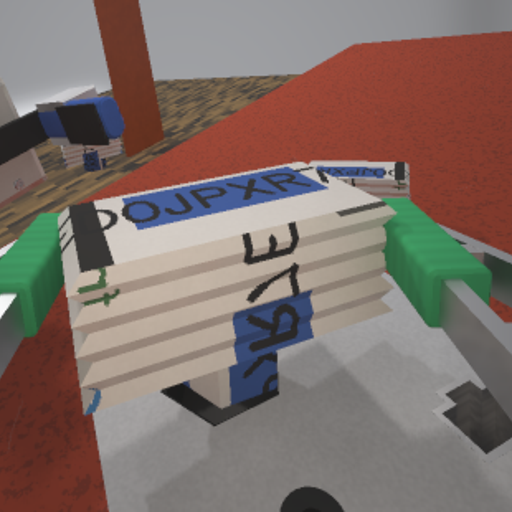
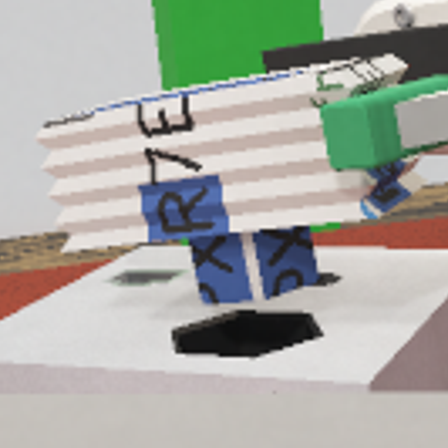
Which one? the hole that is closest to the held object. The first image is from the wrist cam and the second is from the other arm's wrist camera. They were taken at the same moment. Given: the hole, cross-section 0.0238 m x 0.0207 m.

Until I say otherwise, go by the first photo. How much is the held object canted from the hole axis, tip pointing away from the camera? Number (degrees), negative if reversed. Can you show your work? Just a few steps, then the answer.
If it were straight, the held object would be seen about 46° from end-on
It's seen about 48° from end-on
Its tail end leans 48 - 46 = 2° away from the camera, so its tip points toward the camera
=> -2
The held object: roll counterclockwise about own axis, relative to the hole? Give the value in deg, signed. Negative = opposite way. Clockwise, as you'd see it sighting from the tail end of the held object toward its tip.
-1
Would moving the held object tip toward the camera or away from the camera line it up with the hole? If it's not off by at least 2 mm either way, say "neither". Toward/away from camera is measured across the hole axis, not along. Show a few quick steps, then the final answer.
The first photo: tip at (227, 361), hole at (221, 365)
The second photo: tip at (258, 286), hole at (245, 332)
Let g be the gap along the axis, d the offset away from the first photo's camera, and s the offset to the right in the first photo
s ≈ 1.3 mm
In the first photo it looks 0.3 mm out along the axis: 0.71 g + 0.7 d - 0.01 s = 0.3
In the second photo it looks 6.9 mm out along the axis: 0.96 g - 0.22 d + 0.2 s = 6.9
Solving: g = 5.7 mm, d = -5.3 mm
=> away
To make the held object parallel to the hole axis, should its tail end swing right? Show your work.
Tip at (227, 361)
30 mm back along its center line: (218, 212)
If it were straight, that would be at (202, 217)
The difference has a component of 17.2 px right
At about 5.88 px/mm, that's 17.2 / 5.88 = 2.9 mm
Its tail end leans asin(2.9 / 30) = 6° that way, so its tip points left
=> no
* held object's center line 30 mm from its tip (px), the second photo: (219, 97)
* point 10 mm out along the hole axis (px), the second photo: (239, 269)
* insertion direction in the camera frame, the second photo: [0.13, 0.93, 0.36]
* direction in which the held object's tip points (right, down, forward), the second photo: [0.21, 0.93, 0.31]
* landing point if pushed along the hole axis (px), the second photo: (261, 321)
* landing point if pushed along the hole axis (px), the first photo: (231, 386)
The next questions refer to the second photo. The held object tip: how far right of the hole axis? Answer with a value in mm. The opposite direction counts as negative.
2.6
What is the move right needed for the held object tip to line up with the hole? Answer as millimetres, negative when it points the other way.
-2.6
